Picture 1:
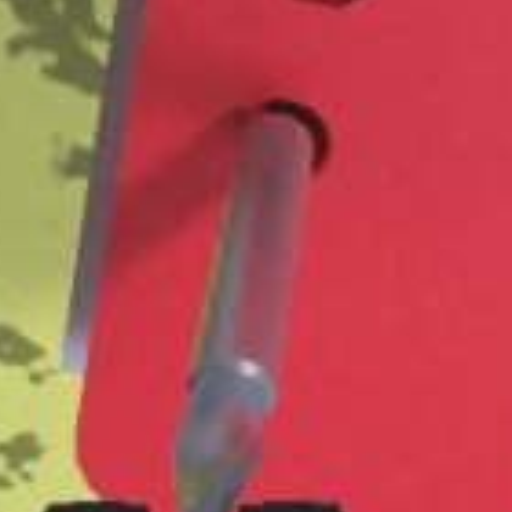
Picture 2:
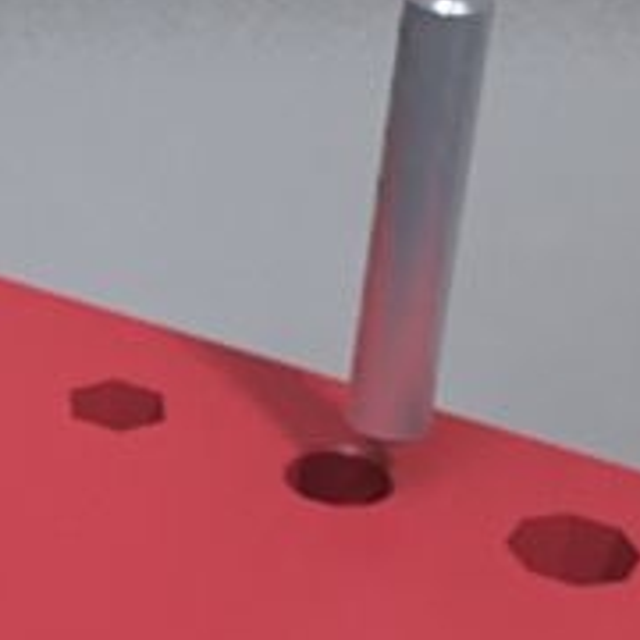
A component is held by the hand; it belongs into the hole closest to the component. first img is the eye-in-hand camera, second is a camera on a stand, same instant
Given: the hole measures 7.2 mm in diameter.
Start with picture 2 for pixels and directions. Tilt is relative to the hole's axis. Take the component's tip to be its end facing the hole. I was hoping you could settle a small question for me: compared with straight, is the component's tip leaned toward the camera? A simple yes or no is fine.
Yes
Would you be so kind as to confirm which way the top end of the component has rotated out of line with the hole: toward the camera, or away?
Away
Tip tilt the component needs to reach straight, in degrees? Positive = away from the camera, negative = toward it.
+1.9°
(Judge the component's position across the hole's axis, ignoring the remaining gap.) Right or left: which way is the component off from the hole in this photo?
It's off to the right.
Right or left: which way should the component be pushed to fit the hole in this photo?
It should be pushed to the left.
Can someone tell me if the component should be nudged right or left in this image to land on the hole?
It should be nudged left.
